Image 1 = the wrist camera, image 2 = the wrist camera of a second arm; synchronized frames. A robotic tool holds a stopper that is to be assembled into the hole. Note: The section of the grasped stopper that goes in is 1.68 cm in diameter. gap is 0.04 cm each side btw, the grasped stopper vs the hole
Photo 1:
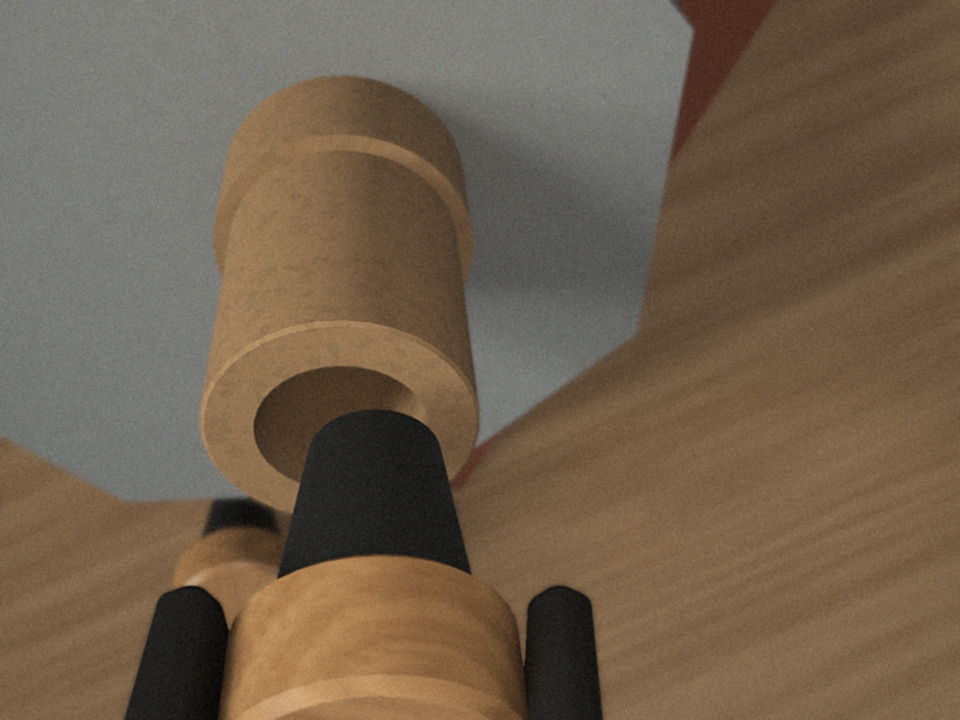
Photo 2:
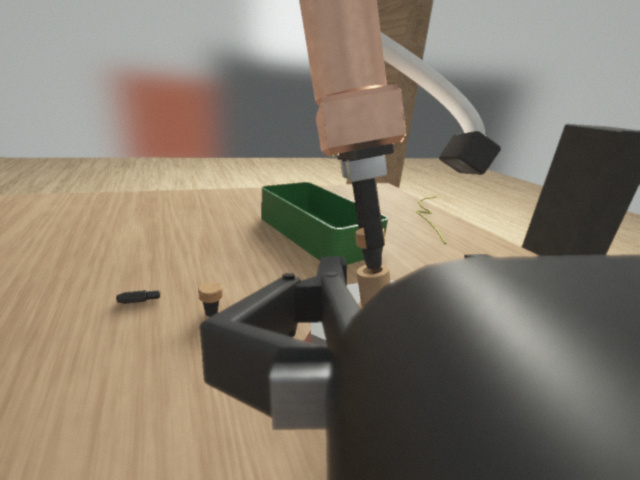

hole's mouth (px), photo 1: [342, 431]
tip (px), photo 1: [375, 456]
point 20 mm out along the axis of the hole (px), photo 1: [339, 595]
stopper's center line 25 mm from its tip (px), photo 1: [375, 689]
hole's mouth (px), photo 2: [372, 270]
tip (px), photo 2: [374, 266]
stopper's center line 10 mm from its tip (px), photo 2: [372, 255]
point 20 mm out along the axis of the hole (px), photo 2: [370, 248]
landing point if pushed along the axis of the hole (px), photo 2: [374, 271]
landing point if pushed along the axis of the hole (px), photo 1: [374, 421]
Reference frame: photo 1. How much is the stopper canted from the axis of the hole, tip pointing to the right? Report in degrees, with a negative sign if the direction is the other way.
1
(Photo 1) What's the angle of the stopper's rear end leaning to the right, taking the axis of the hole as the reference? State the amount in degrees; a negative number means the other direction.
-1
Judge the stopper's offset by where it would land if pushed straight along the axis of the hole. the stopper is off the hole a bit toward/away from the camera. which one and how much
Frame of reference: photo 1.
toward, 1 mm
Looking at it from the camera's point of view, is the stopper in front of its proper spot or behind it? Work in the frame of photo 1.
front
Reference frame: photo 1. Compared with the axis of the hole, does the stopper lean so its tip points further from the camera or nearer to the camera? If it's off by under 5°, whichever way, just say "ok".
ok
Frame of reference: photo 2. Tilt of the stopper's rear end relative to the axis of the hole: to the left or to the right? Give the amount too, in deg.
left, 1°
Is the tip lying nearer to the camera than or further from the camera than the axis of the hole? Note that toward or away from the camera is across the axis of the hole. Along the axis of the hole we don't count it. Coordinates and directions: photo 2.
nearer
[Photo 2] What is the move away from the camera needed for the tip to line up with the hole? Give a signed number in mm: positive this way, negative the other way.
3
